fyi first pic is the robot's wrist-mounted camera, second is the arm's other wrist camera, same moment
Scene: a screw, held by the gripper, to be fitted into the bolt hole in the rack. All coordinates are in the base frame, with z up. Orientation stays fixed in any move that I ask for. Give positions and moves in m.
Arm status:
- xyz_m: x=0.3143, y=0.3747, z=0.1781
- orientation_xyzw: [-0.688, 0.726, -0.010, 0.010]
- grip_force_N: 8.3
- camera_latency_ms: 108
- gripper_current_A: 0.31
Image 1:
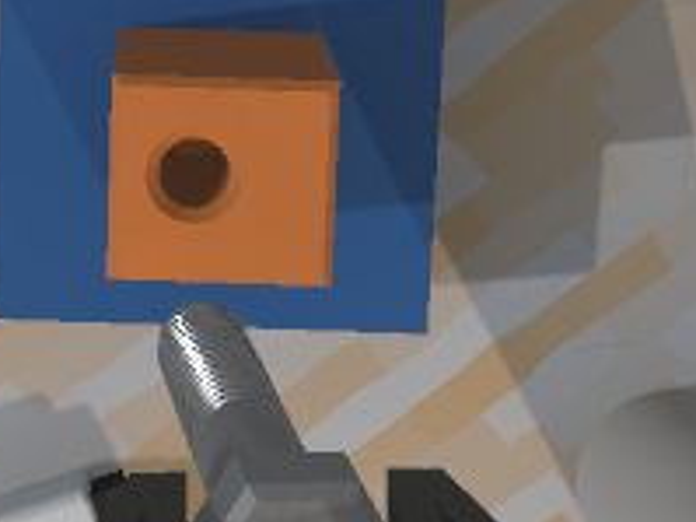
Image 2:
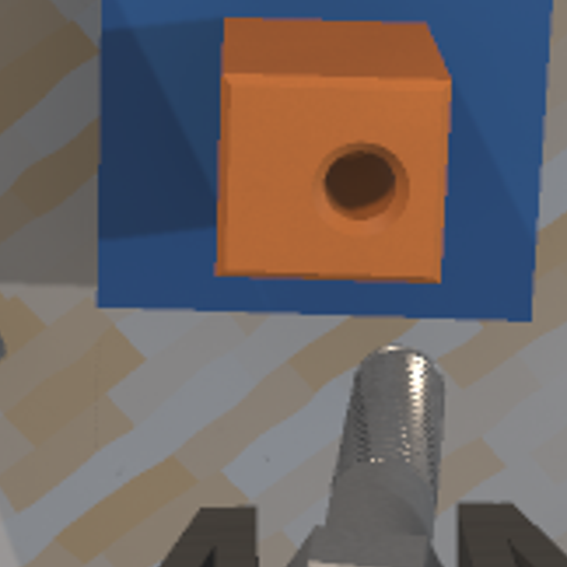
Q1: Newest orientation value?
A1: [-0.688, 0.726, -0.010, 0.010]

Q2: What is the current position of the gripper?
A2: x=0.3143, y=0.3747, z=0.1781
